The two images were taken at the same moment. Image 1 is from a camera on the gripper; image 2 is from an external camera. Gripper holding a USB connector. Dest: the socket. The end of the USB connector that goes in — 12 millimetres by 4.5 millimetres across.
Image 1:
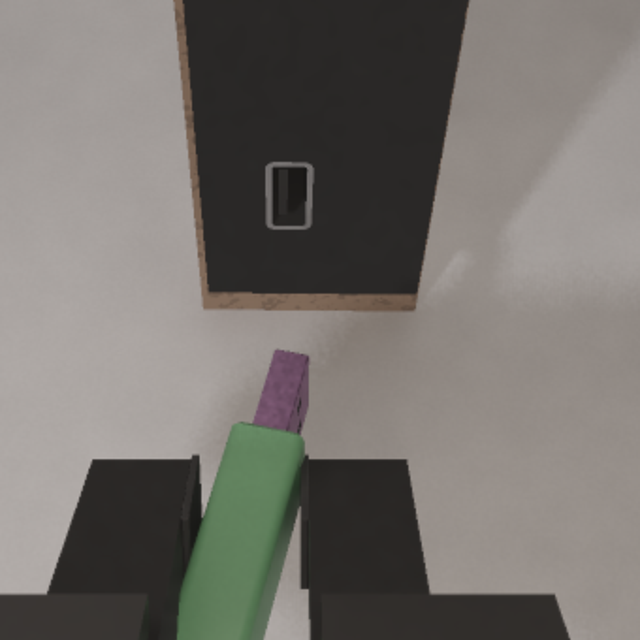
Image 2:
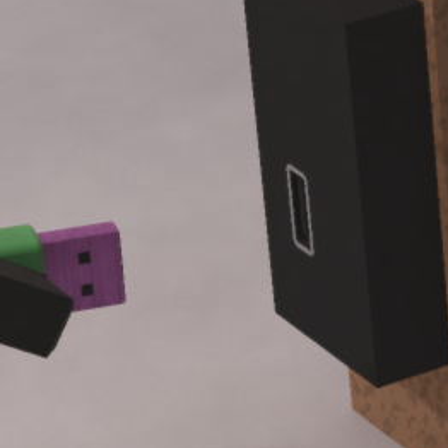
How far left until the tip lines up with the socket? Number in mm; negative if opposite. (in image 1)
0.6
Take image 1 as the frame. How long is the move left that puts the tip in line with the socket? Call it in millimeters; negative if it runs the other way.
0.6
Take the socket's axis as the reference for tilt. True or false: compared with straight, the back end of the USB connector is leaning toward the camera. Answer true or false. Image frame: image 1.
true
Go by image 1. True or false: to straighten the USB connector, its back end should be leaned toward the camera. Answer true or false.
false
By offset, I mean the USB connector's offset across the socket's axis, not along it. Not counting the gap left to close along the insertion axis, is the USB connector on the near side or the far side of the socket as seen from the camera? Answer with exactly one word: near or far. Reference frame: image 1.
near
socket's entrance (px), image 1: (289, 197)
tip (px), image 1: (292, 378)
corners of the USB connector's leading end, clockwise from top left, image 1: (274, 347), (309, 354), (308, 406), (276, 400)
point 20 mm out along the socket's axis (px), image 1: (288, 311)
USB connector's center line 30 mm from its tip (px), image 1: (233, 582)
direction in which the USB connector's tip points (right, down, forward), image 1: [0.23, -0.85, 0.47]
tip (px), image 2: (119, 262)
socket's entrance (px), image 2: (300, 210)
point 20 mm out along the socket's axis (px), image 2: (184, 245)
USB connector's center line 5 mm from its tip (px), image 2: (87, 267)
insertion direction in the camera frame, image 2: [0.82, -0.27, 0.51]
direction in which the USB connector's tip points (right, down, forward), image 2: [0.93, -0.16, 0.33]
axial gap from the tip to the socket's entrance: 31.0 mm
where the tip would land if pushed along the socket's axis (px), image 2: (301, 207)
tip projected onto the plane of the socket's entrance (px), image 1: (293, 193)
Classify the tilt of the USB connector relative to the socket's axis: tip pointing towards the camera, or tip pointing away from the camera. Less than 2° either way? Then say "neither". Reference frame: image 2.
towards
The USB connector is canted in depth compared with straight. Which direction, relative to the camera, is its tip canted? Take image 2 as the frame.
Toward the camera
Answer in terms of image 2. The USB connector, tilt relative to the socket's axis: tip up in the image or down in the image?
down
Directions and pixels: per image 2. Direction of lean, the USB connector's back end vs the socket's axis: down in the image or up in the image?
up
